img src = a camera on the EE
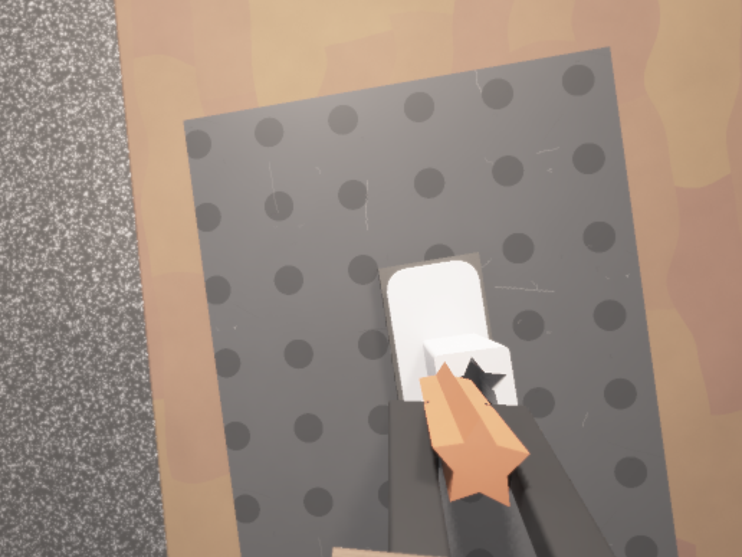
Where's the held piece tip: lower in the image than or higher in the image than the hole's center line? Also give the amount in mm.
Higher, 1 mm

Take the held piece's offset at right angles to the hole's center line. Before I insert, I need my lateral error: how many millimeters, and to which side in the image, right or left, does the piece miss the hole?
14 mm, left

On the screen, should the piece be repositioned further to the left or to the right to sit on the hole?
It should be repositioned further to the right.

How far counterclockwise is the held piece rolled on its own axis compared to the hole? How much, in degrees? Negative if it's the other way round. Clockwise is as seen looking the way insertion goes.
-9

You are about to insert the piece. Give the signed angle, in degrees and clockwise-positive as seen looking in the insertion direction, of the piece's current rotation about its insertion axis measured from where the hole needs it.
+9°

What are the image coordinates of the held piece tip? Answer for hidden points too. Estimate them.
x=444, y=387

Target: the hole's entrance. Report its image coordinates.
x=476, y=388

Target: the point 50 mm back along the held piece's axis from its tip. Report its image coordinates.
x=459, y=419

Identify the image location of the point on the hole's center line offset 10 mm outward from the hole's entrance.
x=481, y=393

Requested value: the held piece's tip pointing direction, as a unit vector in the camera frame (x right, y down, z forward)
[0.19, -0.02, 0.98]

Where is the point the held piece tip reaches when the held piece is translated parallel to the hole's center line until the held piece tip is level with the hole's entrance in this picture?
x=443, y=385

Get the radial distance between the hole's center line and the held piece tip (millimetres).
14 mm

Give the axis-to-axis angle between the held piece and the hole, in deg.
2 degrees
